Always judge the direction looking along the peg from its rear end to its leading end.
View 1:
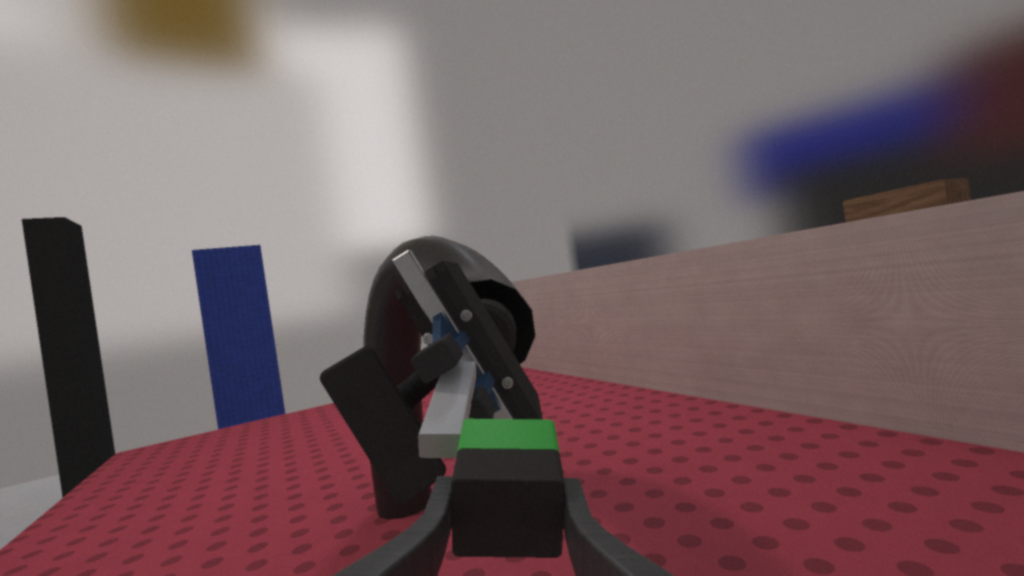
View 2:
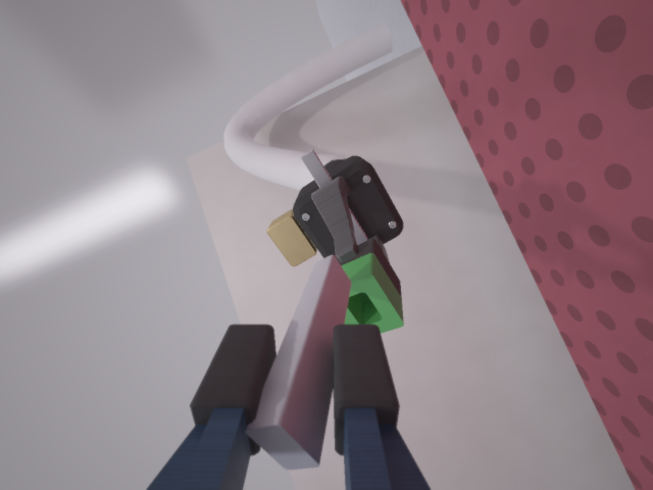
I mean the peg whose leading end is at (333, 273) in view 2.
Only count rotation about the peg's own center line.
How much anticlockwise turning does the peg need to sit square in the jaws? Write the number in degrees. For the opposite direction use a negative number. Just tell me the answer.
-32.2
